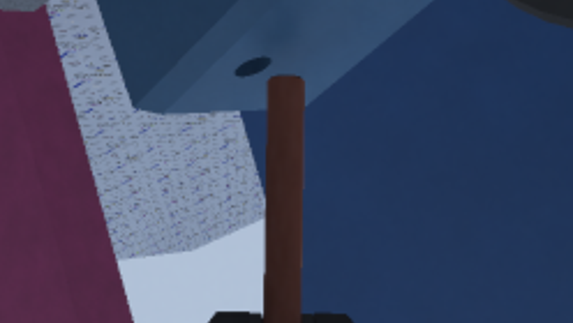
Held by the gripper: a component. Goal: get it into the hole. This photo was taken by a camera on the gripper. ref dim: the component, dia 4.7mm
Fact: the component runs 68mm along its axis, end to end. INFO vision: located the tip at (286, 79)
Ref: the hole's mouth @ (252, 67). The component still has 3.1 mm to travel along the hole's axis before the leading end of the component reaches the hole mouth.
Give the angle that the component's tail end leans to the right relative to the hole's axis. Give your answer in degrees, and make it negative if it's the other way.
-21
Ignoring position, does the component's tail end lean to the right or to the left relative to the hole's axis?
left
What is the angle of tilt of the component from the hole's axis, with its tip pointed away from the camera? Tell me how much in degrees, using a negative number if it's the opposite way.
-4
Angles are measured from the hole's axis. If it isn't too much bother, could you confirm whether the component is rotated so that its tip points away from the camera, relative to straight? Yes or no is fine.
No
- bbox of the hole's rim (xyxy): [234, 57, 271, 76]
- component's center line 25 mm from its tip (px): (282, 276)
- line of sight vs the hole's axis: 68 deg
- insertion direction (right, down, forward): [-0.32, -0.92, 0.22]
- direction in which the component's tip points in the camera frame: [0.02, -0.99, 0.10]
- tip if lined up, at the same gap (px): (260, 88)
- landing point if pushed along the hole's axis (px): (278, 57)
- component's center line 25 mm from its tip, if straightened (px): (354, 260)
